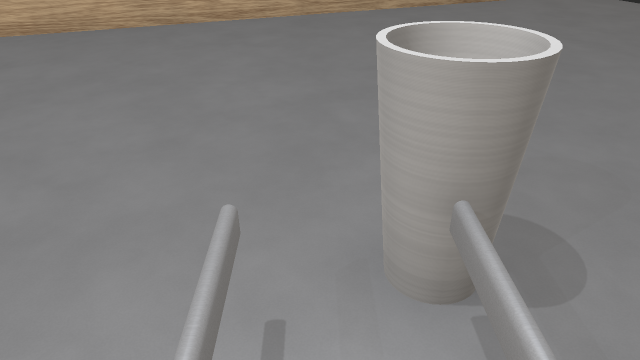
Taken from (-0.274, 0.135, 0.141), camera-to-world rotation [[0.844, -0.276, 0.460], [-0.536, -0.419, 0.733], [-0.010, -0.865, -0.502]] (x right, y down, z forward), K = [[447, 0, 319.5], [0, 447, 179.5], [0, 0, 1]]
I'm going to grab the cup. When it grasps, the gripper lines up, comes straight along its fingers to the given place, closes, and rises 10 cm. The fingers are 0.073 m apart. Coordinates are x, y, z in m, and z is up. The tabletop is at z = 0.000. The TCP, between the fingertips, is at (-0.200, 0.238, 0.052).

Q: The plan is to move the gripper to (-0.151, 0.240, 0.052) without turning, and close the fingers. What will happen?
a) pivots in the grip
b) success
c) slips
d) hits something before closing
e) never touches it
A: b

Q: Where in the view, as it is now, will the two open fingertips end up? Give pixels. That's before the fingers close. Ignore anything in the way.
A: (352, 179) and (535, 176)

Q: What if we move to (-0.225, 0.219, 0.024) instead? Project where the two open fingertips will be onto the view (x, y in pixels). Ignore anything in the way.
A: (199, 346) and (427, 342)

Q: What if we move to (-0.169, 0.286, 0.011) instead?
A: (267, 221) and (412, 219)

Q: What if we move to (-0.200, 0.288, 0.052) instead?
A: (192, 164) and (363, 161)

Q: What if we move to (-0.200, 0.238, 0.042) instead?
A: (242, 243) and (446, 240)

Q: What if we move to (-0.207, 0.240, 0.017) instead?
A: (229, 299) and (421, 295)

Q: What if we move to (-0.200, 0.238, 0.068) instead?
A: (234, 179) and (457, 176)

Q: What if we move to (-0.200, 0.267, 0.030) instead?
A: (217, 230) and (392, 227)
